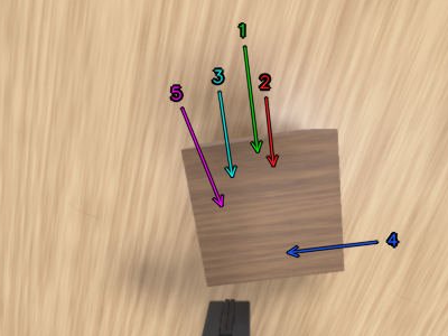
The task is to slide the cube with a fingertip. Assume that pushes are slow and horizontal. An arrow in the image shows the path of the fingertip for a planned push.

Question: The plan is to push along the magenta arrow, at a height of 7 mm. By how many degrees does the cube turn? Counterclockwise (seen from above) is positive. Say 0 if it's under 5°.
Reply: 41

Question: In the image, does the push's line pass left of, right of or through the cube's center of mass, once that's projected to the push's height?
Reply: Left of it

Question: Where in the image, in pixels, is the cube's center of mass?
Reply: (263, 196)

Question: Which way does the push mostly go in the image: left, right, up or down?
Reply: down

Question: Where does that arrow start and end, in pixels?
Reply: From (182, 108) to (221, 205)
